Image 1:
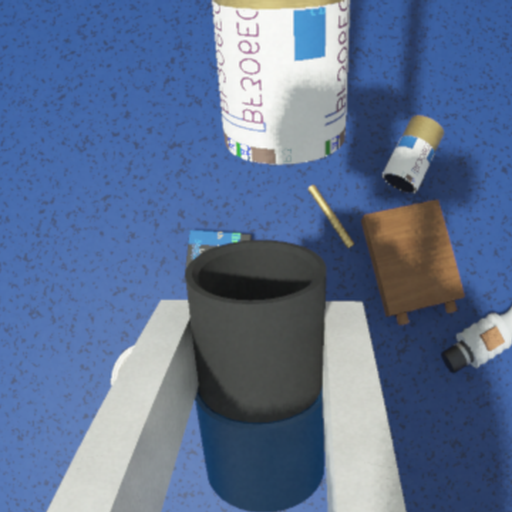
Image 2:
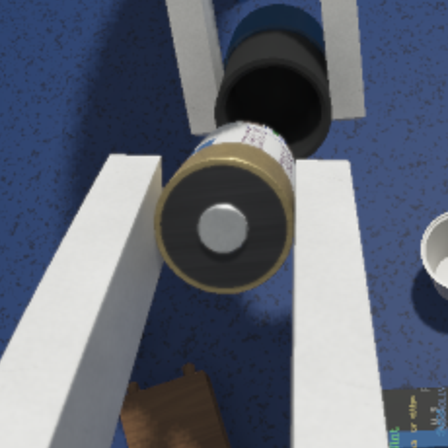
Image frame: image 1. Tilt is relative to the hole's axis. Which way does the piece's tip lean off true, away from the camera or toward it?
Away
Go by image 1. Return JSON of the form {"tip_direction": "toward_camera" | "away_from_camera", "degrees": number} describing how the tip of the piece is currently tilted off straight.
{"tip_direction": "away_from_camera", "degrees": 12.7}
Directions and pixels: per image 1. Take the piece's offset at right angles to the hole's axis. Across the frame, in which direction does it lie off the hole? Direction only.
right
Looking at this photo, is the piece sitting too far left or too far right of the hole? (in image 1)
It's sitting too far right.
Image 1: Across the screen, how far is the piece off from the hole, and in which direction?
7.0 mm to the right
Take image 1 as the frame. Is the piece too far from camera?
Yes
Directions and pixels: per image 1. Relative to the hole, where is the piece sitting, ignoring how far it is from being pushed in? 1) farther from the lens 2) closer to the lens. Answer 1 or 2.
1
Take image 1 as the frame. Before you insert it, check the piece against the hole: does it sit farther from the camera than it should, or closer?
Farther
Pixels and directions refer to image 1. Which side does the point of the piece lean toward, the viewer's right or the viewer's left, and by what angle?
The viewer's right, 2.1°
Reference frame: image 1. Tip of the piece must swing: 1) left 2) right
1
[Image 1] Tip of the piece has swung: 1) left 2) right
2
